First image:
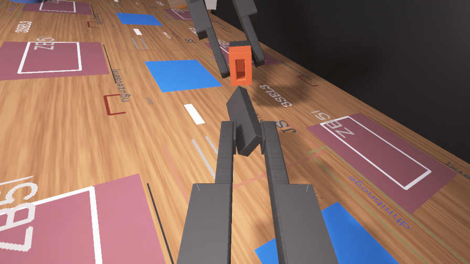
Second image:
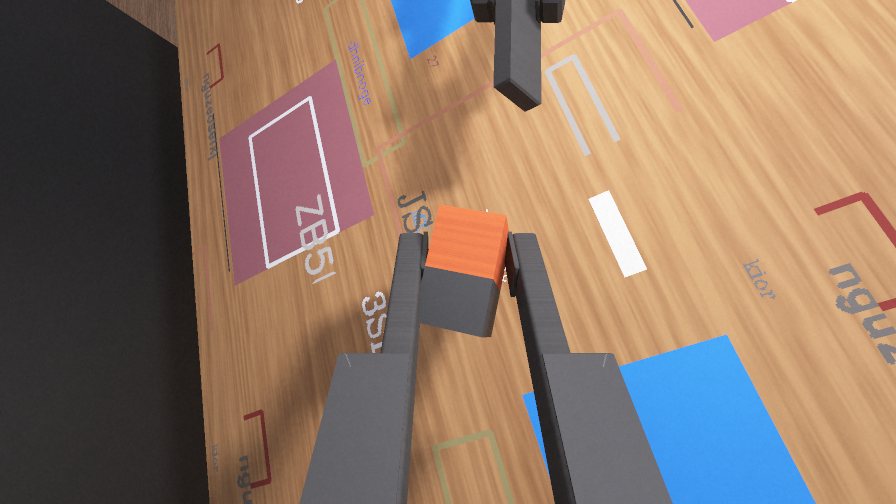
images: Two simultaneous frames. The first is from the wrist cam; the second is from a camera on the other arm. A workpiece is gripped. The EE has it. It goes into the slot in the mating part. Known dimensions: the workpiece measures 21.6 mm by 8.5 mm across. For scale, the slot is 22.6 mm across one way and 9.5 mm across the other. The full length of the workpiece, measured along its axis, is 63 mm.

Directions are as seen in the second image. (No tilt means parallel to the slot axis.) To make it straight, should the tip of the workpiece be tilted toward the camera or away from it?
The tip should be tilted 6° away from the camera.

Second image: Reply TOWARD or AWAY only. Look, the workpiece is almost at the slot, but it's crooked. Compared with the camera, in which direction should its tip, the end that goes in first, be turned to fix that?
AWAY

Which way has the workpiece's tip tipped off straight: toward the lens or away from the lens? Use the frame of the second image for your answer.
Toward the lens, by 6°.

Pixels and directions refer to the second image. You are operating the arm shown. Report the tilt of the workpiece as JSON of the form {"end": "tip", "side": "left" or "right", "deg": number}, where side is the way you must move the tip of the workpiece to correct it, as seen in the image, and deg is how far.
{"end": "tip", "side": "left", "deg": 9}

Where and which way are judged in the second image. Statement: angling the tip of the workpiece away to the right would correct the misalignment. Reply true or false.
false

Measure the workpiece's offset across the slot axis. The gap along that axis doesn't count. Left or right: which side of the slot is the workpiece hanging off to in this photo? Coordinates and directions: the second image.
right

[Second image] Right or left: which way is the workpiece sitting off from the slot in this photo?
right

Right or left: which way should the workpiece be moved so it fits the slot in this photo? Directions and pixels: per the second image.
left
